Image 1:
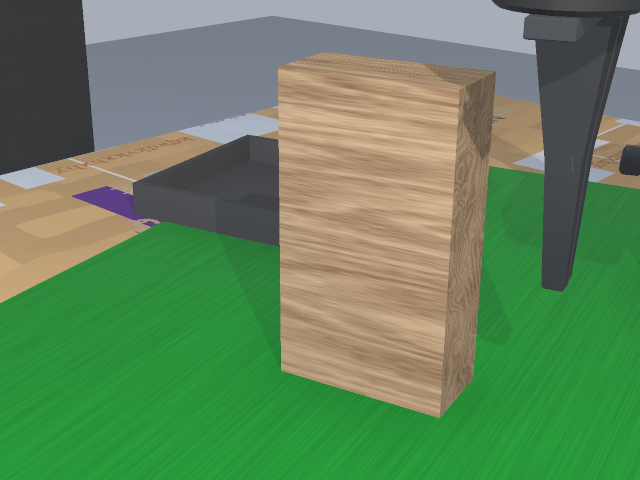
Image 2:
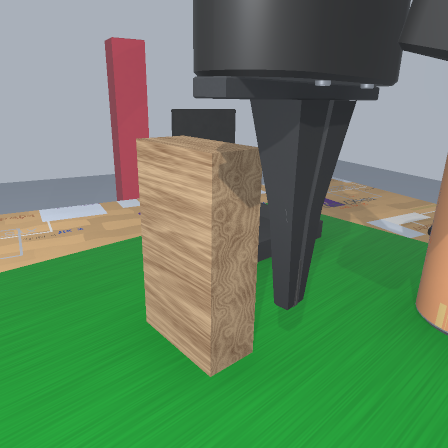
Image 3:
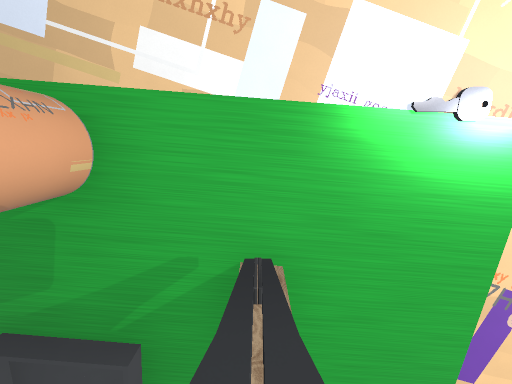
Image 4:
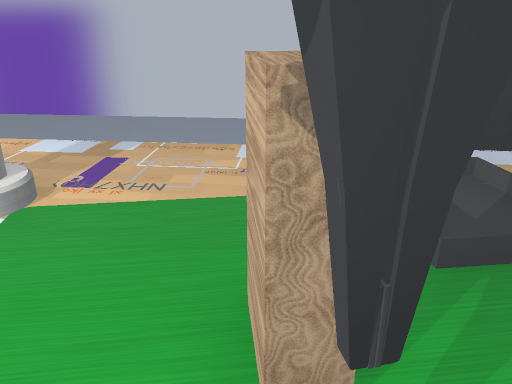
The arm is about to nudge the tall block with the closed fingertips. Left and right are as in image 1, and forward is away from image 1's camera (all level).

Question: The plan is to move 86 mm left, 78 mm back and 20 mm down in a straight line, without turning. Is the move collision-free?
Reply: Yes.
